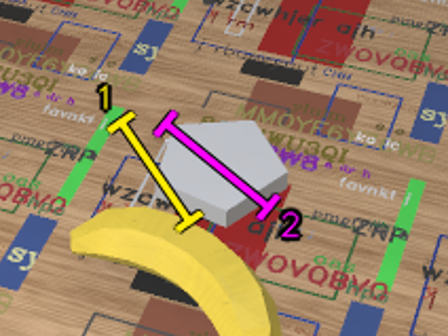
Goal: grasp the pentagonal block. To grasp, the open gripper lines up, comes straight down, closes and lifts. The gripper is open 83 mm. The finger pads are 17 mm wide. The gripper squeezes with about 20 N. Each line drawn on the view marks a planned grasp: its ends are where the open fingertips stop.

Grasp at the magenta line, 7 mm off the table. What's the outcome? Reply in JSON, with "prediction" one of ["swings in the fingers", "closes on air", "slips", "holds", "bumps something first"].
{"prediction": "holds"}
